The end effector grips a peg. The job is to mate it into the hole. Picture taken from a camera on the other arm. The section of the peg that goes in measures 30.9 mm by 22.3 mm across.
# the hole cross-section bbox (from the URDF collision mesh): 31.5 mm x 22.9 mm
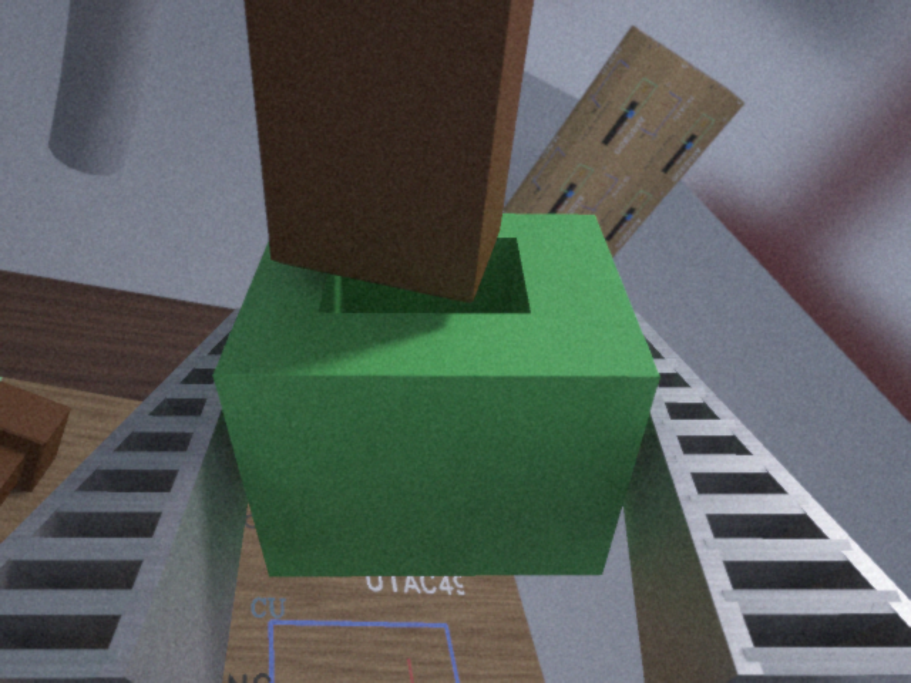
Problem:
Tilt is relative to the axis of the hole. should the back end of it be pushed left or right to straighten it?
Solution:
left

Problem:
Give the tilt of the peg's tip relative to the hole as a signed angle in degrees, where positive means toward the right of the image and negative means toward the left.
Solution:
-4°

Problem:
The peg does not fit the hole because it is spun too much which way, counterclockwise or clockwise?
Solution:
clockwise

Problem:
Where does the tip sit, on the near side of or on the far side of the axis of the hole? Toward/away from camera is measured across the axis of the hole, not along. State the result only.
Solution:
far side

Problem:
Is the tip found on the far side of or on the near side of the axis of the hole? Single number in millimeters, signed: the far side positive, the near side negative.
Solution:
1.6

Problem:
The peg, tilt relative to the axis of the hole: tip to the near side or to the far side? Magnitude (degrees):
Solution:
1 deg to the far side

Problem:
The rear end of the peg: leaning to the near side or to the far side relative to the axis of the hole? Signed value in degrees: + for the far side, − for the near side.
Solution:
-1
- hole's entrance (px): [426, 271]
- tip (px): [392, 250]
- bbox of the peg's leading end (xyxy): [282, 207, 491, 302]
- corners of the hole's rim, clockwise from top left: [337, 235], [516, 237], [531, 314], [318, 312]
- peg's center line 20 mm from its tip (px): [396, 127]
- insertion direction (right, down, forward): [-0.02, 0.78, 0.62]
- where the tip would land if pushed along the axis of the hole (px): [393, 266]
